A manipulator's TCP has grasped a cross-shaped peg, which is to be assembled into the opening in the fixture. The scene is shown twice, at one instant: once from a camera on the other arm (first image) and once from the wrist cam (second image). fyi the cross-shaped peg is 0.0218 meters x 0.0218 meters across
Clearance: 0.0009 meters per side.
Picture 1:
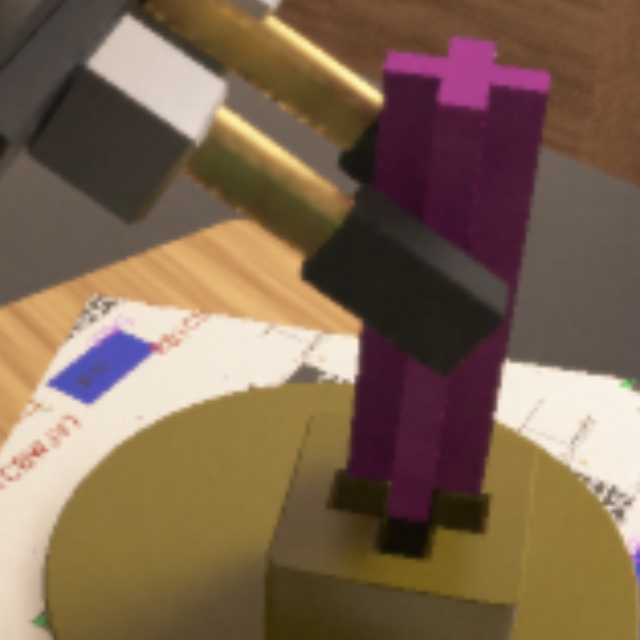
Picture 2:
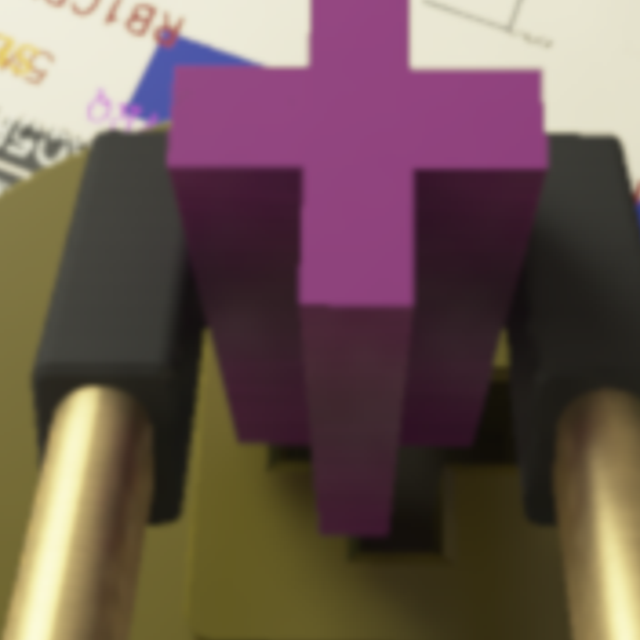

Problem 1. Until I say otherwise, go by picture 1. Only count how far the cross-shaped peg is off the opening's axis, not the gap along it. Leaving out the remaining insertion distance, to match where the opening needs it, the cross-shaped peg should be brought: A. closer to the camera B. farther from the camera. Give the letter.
A
